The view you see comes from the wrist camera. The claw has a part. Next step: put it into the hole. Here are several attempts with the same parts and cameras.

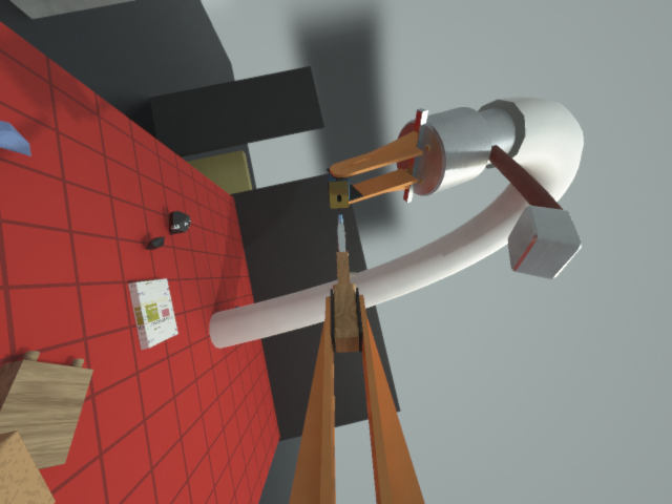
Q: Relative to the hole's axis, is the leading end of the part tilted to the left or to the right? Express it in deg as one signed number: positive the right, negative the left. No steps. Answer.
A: 0
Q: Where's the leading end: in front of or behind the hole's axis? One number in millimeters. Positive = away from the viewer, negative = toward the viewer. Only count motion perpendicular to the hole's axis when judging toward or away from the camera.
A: 0
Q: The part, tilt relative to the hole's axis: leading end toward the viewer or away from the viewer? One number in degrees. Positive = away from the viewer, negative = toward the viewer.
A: 0
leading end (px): (340, 217)
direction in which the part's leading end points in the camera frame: [-0.02, -0.72, 0.70]
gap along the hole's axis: 26 mm

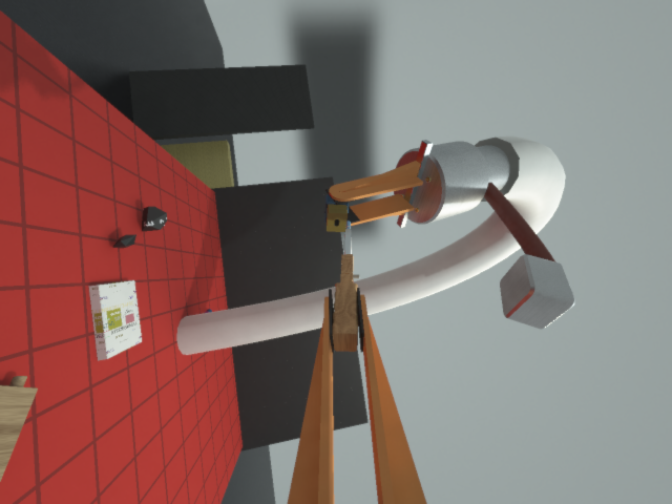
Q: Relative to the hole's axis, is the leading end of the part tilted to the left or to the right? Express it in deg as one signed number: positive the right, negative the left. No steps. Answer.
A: +4
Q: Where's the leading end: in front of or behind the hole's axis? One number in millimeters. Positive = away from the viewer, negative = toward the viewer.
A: -2
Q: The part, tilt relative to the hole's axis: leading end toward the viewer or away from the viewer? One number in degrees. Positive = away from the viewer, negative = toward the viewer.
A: +5
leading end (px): (348, 224)
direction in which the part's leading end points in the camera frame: [0.05, -0.66, 0.75]
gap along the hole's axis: 5 mm

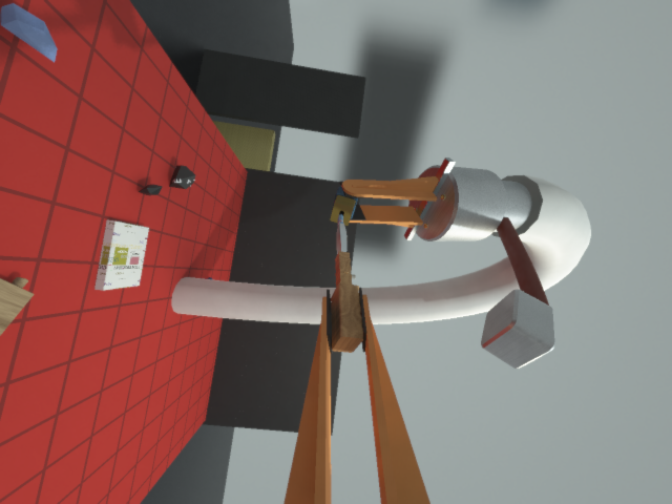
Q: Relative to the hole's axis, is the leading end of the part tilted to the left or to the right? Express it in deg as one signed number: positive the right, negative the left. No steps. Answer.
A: -13
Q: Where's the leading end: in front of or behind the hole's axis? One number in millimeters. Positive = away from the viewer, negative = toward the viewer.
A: -6
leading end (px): (340, 217)
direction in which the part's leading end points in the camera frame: [-0.02, -0.72, 0.70]
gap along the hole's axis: 13 mm

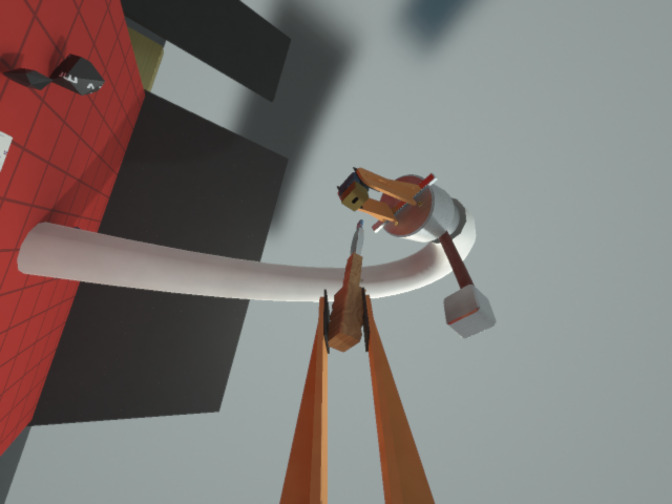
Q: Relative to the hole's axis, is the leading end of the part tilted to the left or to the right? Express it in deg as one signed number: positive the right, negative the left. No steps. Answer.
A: +10
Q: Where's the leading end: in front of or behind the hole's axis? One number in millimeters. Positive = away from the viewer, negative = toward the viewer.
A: +1
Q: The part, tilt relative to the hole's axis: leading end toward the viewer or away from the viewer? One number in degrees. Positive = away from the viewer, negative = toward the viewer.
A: +5
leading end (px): (360, 222)
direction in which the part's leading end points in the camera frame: [0.16, -0.67, 0.72]
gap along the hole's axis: 29 mm

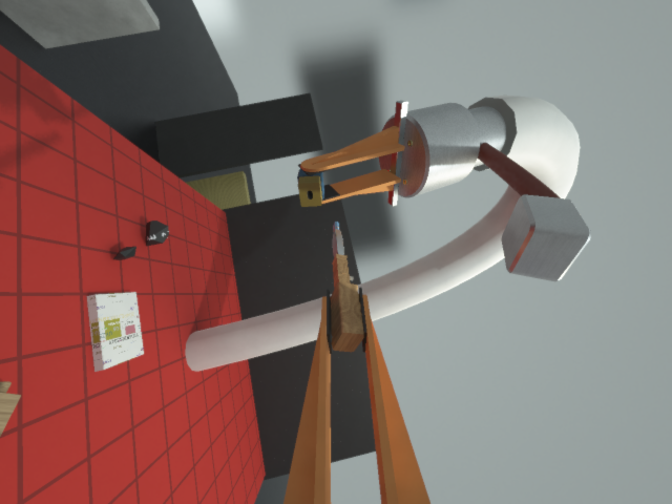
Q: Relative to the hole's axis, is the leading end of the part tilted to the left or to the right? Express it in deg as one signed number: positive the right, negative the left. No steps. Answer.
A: -3
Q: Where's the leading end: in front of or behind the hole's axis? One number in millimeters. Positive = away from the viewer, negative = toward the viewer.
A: +21
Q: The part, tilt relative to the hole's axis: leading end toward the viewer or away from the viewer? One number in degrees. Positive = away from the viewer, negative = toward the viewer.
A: 0
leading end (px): (335, 224)
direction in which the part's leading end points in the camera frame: [-0.07, -0.65, 0.76]
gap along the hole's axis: 7 mm

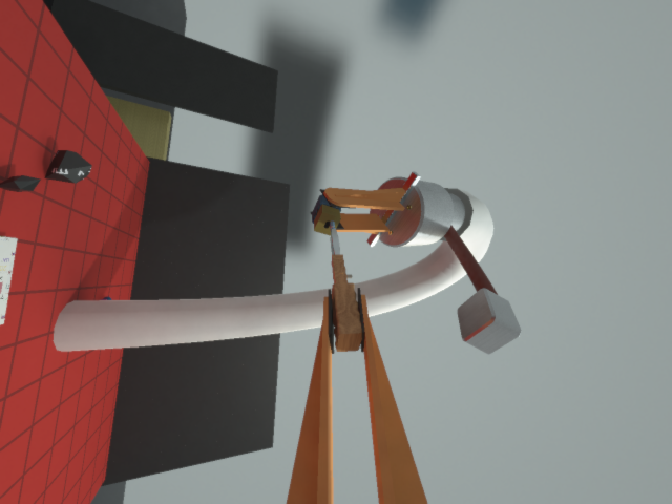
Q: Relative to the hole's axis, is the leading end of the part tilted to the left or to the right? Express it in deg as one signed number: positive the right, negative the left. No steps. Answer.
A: -1
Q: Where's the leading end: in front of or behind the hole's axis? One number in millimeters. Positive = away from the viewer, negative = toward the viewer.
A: -1
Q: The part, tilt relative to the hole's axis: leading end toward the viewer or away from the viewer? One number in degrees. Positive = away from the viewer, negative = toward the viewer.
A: +2
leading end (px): (332, 224)
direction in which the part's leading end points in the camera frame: [-0.10, -0.65, 0.75]
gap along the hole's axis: 1 mm

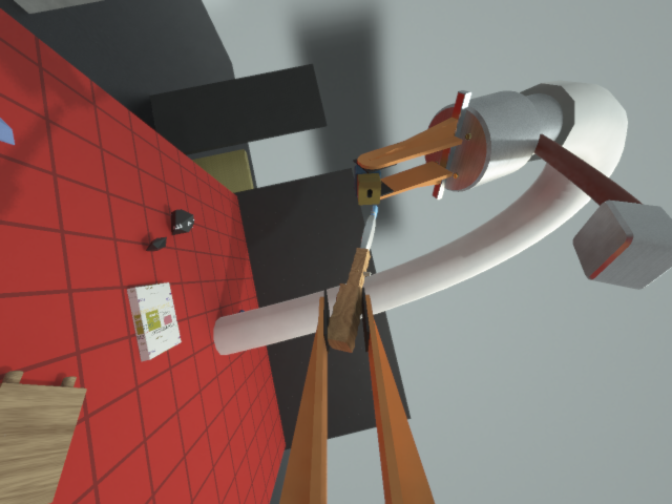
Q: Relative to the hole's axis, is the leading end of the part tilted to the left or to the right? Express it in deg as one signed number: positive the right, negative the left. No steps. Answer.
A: +19
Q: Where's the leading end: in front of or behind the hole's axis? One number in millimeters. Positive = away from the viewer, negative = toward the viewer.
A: +8
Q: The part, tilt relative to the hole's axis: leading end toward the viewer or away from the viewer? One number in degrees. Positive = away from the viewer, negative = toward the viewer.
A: -4
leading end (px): (375, 208)
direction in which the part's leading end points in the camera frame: [0.27, -0.79, 0.55]
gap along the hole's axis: 9 mm
